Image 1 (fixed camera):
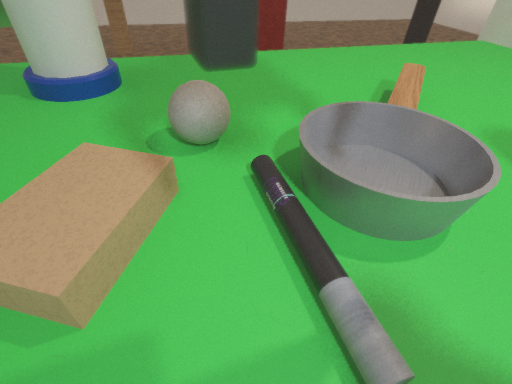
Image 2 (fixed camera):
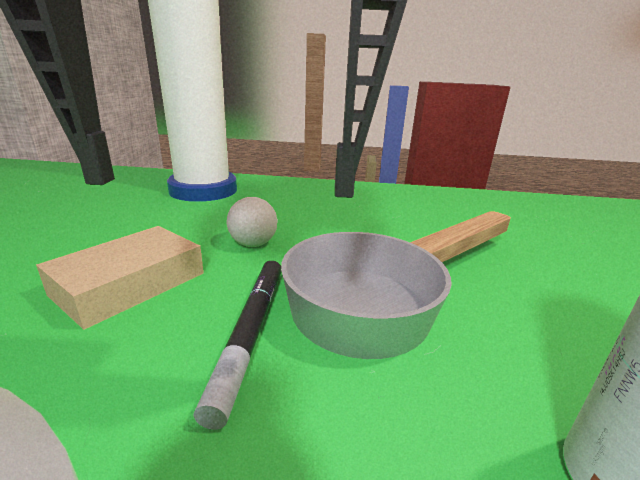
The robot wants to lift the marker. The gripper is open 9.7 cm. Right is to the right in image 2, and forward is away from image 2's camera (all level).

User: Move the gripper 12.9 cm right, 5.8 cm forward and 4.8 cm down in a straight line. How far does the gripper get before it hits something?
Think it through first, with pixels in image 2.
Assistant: Path of the gripper's tip: [221, 188] to [451, 240]
Height above the table: 11.0 cm to 6.2 cm
Nothing is in the way.
Answer: All the way
